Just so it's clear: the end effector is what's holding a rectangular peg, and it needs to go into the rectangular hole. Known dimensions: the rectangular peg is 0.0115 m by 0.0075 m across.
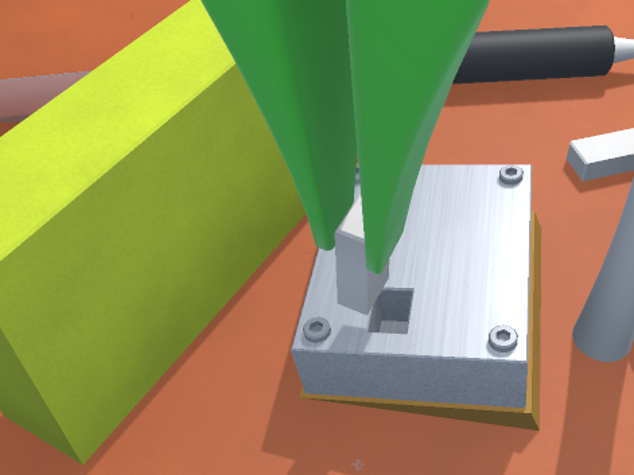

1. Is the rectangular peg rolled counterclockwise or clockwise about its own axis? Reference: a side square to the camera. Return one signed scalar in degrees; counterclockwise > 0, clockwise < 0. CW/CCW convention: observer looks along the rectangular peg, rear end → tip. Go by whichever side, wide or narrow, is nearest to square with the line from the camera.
-26
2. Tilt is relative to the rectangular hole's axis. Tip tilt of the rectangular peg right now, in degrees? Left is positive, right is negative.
+7°
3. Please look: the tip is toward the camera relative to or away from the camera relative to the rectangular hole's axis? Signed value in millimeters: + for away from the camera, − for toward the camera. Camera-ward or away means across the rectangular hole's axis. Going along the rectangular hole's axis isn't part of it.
-1
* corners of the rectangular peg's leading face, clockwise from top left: x=360, y=271, x=385, y=280, x=365, y=314, x=340, y=304
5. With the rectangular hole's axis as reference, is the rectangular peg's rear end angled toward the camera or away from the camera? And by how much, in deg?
toward, 7 deg
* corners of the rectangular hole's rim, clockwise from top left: x=375, y=288, x=412, y=289, x=405, y=332, x=367, y=330
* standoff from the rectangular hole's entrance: 9 mm
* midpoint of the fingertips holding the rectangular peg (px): x=359, y=240
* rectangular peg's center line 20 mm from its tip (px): x=363, y=237
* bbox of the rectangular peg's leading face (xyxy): [340, 271, 385, 314]
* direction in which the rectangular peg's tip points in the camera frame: [0.00, 0.60, 0.80]
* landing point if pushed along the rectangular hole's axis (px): x=368, y=315
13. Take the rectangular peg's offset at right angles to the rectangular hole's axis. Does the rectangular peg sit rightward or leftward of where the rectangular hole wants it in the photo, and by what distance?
Leftward, 5 mm
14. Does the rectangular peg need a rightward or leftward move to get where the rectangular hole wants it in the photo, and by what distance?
Rightward, 5 mm
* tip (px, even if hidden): x=363, y=292
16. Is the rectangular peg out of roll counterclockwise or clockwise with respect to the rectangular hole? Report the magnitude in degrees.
clockwise, 17 deg
